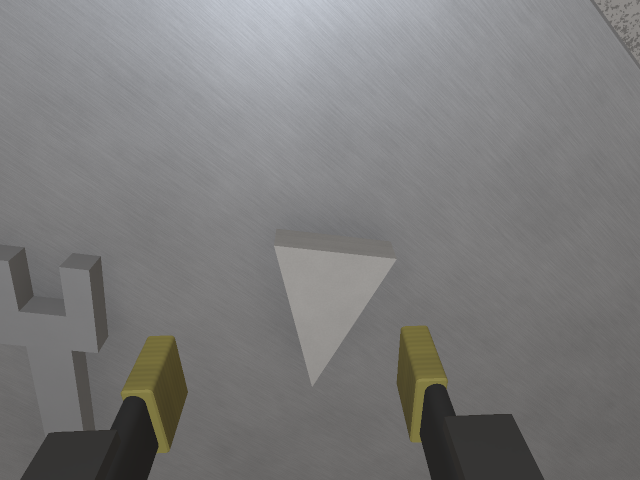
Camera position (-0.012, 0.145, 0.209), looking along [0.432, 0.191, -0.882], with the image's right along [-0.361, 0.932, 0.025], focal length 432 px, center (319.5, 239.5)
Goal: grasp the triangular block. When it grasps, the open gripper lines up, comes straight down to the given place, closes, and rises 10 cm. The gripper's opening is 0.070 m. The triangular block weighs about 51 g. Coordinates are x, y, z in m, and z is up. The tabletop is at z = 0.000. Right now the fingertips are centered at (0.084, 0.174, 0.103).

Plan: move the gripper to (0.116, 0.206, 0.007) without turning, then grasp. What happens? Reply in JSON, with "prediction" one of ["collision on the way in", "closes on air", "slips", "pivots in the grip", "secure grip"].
{"prediction": "secure grip"}

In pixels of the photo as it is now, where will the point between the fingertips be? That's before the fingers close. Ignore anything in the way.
(329, 293)

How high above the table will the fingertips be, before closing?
0.007 m

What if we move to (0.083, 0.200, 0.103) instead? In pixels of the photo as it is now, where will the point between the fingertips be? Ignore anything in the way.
(363, 377)
